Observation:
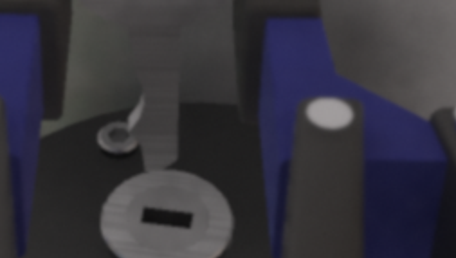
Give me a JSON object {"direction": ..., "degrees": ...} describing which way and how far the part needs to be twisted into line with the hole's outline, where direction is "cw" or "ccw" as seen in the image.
{"direction": "cw", "degrees": 8.4}

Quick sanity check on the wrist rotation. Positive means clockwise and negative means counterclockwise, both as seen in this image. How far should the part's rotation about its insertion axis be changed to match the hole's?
8.4°

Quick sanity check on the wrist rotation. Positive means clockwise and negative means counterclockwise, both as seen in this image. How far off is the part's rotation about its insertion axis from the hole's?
-8.4°

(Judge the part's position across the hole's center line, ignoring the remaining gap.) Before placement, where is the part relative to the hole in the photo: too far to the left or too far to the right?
It's too far to the left.

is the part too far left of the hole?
yes

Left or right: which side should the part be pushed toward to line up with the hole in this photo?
right

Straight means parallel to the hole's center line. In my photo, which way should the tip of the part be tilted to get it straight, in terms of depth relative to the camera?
Toward the camera
